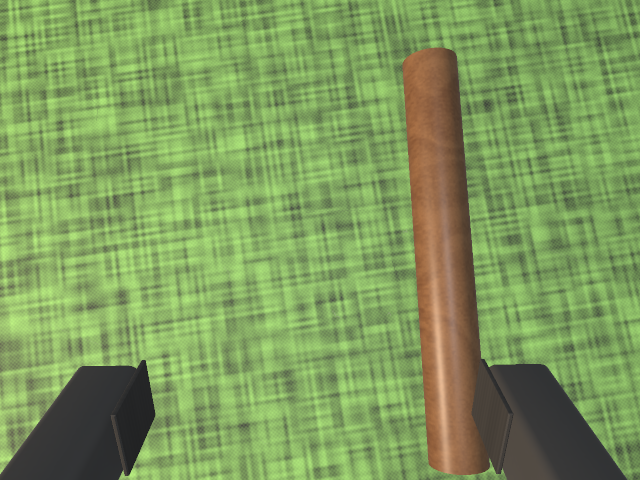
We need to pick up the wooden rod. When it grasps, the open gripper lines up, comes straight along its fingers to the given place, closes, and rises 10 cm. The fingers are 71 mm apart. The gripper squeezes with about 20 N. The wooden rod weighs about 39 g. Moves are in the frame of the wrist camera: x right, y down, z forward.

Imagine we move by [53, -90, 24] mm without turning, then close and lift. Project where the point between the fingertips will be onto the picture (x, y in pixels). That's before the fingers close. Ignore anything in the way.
[509, 27]

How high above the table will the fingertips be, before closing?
80 mm

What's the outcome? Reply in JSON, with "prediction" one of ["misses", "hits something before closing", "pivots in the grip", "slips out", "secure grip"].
{"prediction": "misses"}
